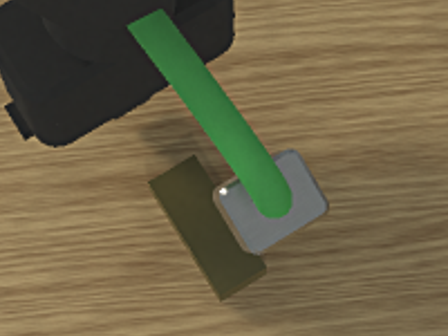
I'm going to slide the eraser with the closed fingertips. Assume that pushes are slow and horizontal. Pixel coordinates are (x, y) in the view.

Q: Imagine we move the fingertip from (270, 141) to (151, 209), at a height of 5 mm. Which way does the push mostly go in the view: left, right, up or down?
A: left

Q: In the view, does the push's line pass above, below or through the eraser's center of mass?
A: Above it

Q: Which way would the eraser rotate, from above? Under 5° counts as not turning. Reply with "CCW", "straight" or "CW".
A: CCW
